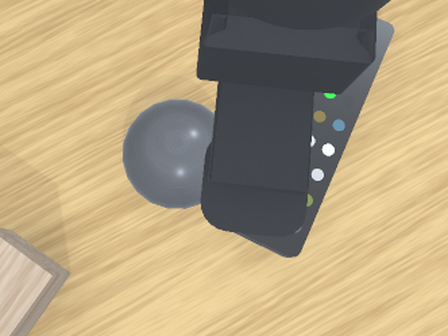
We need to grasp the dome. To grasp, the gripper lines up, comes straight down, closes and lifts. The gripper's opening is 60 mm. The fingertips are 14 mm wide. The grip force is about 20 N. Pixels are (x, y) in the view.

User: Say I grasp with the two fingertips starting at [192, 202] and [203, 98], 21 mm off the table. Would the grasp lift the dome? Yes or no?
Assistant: No
